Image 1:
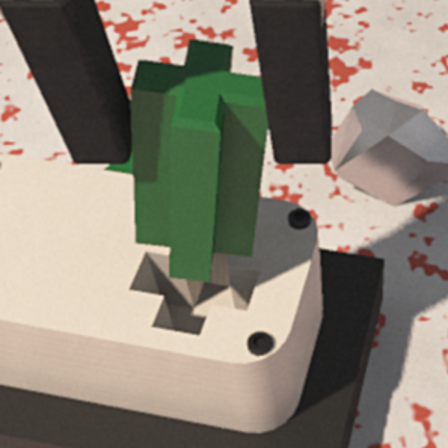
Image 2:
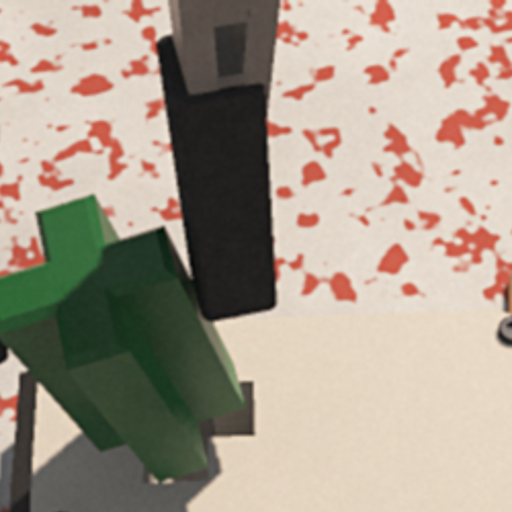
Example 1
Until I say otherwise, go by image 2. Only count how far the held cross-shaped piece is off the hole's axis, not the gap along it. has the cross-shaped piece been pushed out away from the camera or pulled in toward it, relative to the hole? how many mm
pulled in toward the camera, 5.0 mm
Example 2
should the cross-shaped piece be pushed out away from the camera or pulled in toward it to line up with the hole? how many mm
pushed out away from the camera, 5.0 mm
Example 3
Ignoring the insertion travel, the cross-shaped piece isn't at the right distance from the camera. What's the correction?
Move it farther from the camera.
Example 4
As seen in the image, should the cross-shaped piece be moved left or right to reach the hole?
Right
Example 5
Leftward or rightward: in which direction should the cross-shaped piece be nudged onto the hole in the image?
Rightward
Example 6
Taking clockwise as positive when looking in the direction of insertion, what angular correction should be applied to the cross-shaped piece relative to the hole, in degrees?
11°
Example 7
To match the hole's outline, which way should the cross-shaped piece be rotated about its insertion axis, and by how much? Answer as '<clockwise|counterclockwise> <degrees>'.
clockwise 11
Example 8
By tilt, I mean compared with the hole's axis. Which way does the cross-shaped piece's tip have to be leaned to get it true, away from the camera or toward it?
Toward
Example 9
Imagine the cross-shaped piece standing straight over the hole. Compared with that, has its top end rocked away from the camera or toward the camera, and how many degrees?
Toward the camera, 4 degrees.
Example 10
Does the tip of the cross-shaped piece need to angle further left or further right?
Further left
